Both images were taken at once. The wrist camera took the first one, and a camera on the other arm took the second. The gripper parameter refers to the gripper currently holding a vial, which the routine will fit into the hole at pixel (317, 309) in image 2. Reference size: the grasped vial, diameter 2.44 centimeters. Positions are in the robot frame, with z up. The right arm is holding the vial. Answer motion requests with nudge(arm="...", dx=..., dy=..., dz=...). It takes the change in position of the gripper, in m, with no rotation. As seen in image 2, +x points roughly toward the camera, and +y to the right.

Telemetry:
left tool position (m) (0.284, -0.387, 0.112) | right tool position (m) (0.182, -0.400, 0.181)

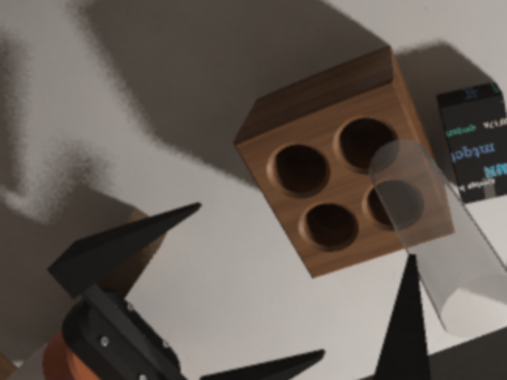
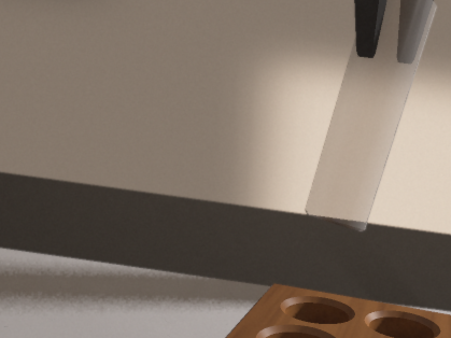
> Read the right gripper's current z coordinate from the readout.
0.181 m
